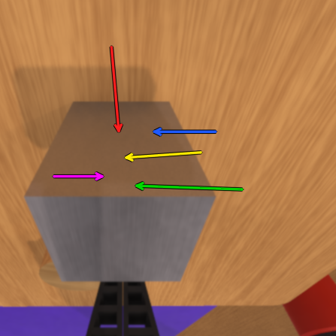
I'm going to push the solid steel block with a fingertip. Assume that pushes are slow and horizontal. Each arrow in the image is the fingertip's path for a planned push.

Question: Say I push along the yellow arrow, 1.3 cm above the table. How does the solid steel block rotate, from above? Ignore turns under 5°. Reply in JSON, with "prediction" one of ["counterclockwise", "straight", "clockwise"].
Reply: {"prediction": "straight"}
